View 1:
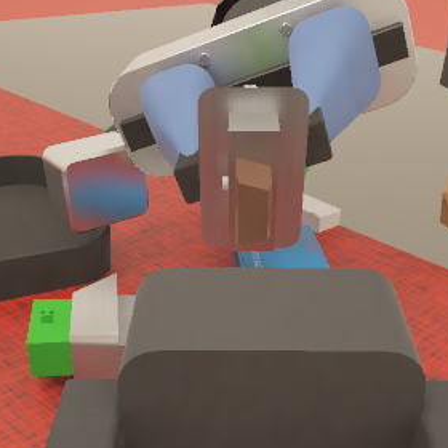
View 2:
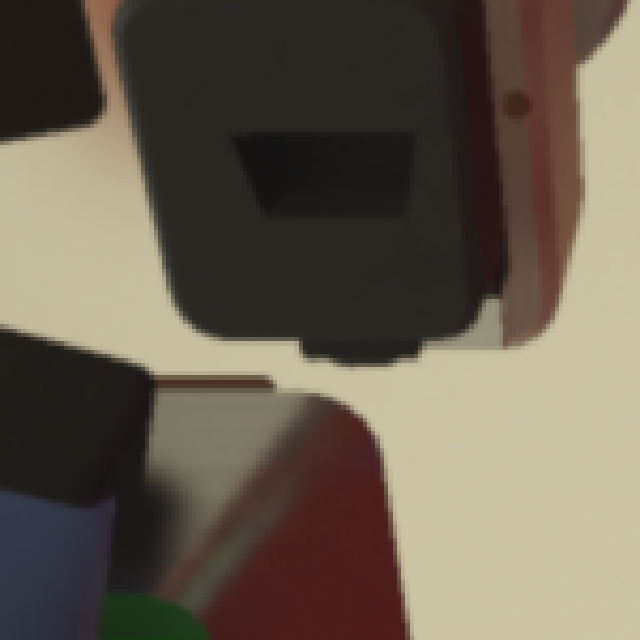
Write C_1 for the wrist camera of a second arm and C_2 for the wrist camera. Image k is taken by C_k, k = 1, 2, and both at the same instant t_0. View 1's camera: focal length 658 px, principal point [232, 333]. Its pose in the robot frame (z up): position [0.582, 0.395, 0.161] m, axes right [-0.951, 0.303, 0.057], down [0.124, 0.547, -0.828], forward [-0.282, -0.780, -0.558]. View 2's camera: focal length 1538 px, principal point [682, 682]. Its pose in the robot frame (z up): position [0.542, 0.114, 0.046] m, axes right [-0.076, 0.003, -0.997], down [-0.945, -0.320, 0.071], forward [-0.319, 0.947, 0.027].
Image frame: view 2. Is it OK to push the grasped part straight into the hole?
Yes. It's lined up and straight, so guide it straight in.
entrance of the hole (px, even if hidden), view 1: [260, 371]
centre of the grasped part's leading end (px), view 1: [253, 214]
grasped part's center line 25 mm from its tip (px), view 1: [252, 175]
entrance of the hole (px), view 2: [329, 176]
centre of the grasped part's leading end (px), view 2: [173, 416]
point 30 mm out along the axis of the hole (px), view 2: [266, 271]
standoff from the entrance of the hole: 63.0 mm
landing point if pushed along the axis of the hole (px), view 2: [331, 175]
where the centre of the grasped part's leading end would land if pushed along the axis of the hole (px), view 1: [260, 372]
